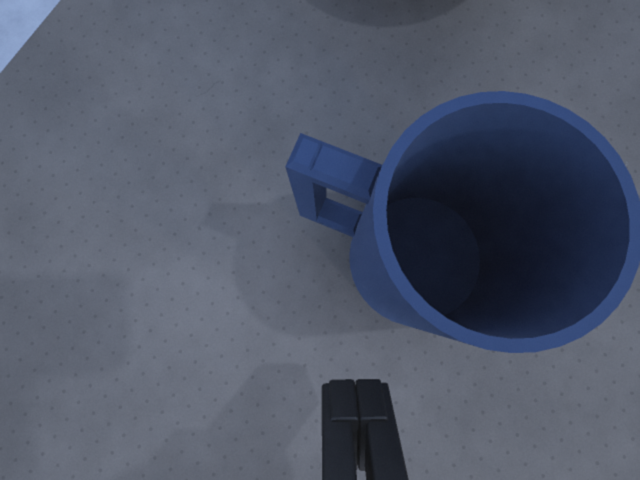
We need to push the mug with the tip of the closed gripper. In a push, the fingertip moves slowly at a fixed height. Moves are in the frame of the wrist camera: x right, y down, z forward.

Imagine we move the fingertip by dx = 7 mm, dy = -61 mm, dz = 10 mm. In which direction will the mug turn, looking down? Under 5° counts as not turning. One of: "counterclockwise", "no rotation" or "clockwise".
clockwise

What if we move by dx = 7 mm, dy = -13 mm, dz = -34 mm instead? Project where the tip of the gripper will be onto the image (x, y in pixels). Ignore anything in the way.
(389, 410)

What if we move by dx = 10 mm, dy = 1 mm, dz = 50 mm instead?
(366, 363)

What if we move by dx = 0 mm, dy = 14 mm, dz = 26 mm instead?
(349, 412)

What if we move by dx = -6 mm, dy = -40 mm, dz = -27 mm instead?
(341, 311)
